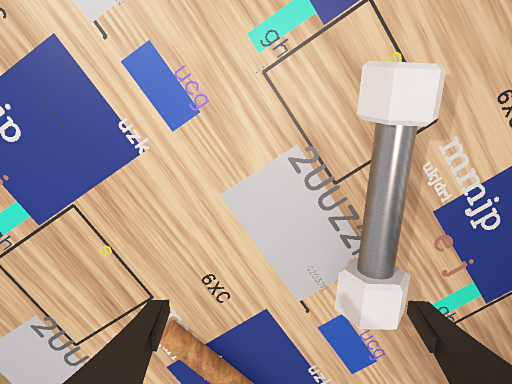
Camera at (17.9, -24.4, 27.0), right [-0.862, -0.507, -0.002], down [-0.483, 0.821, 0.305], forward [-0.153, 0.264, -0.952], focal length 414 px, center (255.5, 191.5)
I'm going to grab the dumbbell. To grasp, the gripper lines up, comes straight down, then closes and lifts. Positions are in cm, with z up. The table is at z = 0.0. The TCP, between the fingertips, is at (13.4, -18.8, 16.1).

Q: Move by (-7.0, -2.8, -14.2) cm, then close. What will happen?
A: It's held firmly, and lifts cleanly.

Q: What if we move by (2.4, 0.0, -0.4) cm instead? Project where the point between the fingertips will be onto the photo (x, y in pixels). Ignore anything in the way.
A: (220, 264)

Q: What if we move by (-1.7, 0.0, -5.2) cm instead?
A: (313, 254)

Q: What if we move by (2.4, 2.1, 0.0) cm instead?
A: (186, 321)

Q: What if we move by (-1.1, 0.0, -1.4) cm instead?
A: (312, 297)

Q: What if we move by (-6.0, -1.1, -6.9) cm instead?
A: (397, 262)

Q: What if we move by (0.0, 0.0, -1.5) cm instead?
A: (285, 281)
